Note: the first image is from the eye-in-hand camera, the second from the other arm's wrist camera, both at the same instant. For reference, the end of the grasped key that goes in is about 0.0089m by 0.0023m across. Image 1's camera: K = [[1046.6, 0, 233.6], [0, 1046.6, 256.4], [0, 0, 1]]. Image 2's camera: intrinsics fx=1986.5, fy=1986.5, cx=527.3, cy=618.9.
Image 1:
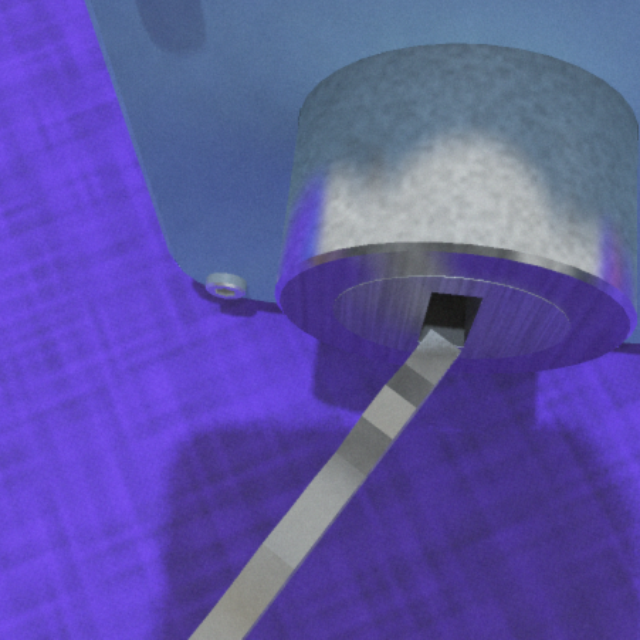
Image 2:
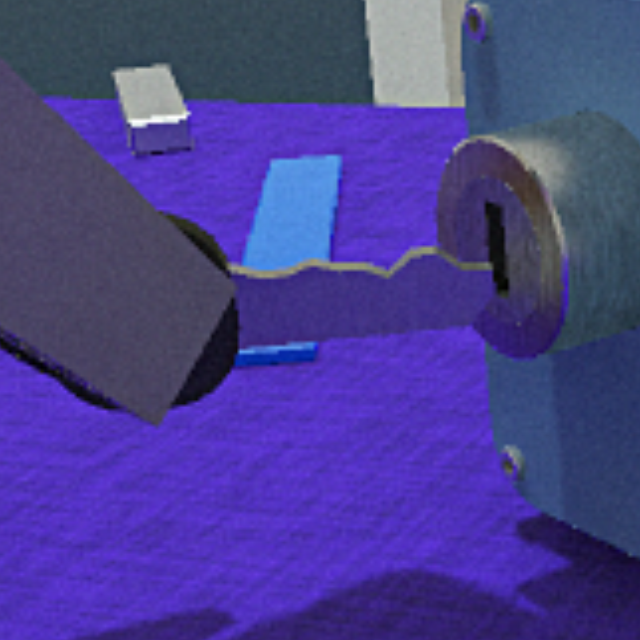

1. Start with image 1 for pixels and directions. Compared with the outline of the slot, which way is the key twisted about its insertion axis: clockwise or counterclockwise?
It's twisted clockwise.

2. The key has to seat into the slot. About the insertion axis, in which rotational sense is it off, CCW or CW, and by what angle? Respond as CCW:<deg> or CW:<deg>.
CW:3

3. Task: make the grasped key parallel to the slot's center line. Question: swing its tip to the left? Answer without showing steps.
yes

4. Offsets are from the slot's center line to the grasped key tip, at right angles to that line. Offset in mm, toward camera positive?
-2.6 mm

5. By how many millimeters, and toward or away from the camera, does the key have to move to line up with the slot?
2.6 mm toward the camera.
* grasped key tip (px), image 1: (443, 345)
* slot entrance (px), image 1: (448, 320)
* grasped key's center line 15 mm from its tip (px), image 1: (303, 526)
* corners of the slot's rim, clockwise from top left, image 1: (431, 291), (483, 296), (463, 346), (417, 341)
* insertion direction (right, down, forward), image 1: [0.15, -0.91, 0.38]
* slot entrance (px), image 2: (497, 250)
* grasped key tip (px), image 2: (492, 278)
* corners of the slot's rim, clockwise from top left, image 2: (484, 200), (502, 205), (509, 300), (492, 293)
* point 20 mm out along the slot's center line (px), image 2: (325, 296)
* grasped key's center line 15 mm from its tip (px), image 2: (343, 292)
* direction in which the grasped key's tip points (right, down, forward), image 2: [0.99, -0.11, 0.05]
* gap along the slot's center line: 0.8 mm
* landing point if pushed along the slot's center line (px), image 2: (499, 276)
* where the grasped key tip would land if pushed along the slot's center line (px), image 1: (443, 334)

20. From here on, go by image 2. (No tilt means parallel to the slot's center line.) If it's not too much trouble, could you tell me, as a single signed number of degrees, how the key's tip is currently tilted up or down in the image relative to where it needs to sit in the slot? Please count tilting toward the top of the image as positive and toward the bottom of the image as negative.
-9°

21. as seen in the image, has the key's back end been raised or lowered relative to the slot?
it's been raised.
